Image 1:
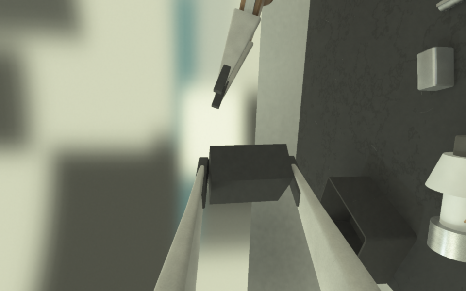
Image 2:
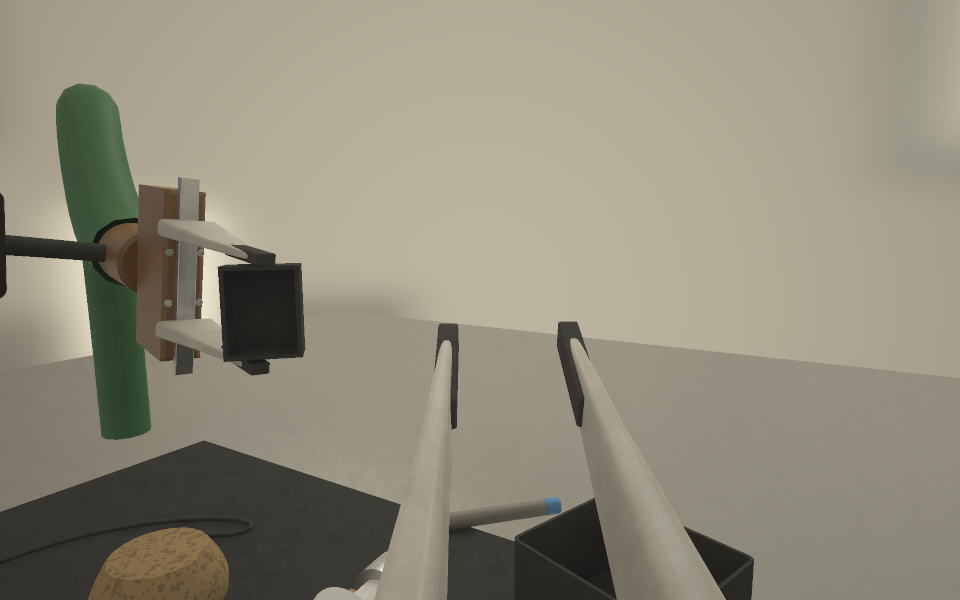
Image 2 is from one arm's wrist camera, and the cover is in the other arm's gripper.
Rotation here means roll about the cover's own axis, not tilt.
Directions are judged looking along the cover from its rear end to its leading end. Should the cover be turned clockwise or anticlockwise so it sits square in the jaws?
anticlockwise
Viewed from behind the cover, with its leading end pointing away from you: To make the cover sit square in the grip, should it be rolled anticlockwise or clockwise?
anticlockwise
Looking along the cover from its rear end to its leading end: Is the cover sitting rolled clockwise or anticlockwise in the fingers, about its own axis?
clockwise
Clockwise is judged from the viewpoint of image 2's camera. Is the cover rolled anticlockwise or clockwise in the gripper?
anticlockwise
